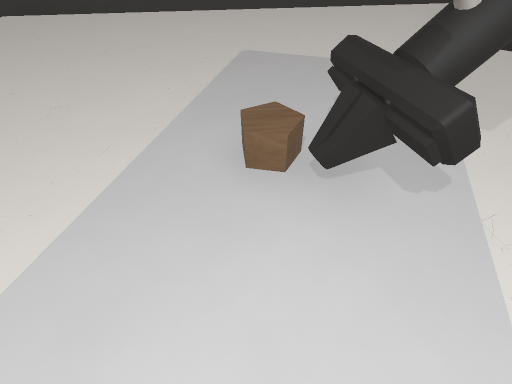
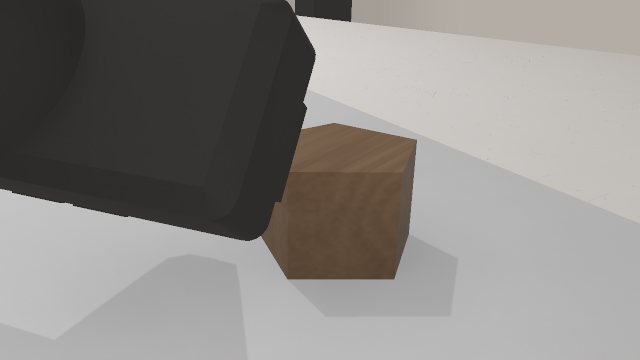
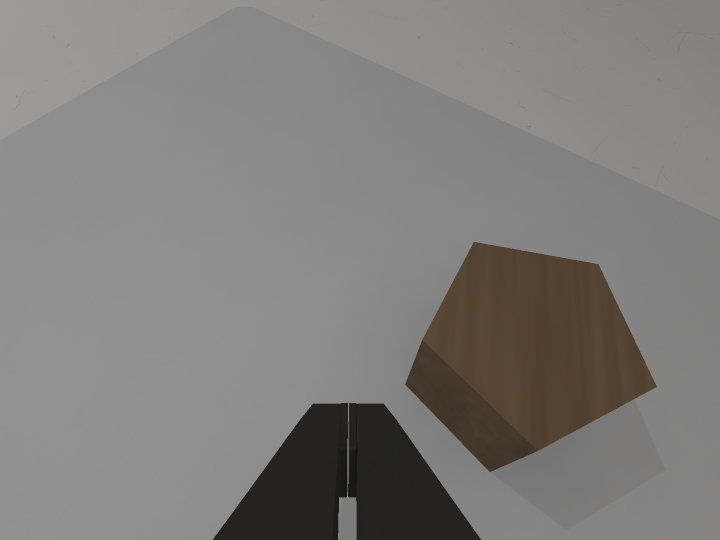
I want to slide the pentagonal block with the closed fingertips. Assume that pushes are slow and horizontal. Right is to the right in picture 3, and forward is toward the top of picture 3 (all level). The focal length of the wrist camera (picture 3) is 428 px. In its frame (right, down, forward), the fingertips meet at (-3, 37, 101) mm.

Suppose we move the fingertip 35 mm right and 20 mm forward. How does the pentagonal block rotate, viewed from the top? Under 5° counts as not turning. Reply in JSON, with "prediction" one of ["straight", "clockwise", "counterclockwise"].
{"prediction": "clockwise"}

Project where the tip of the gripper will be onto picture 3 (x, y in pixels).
(481, 348)

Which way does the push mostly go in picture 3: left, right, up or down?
right

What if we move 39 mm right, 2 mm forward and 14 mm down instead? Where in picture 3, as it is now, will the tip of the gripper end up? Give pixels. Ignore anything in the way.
(492, 431)

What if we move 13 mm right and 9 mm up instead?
(407, 416)
